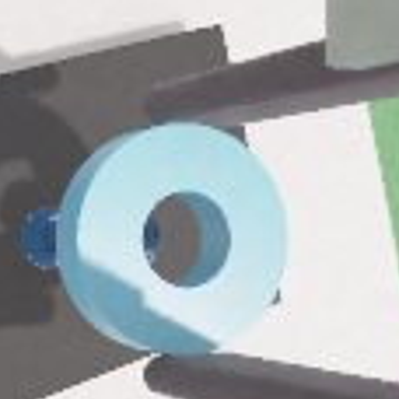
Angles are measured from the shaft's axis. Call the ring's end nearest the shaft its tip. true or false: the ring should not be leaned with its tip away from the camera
true
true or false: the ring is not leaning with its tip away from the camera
false
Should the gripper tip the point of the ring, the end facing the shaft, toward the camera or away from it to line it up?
Toward the camera
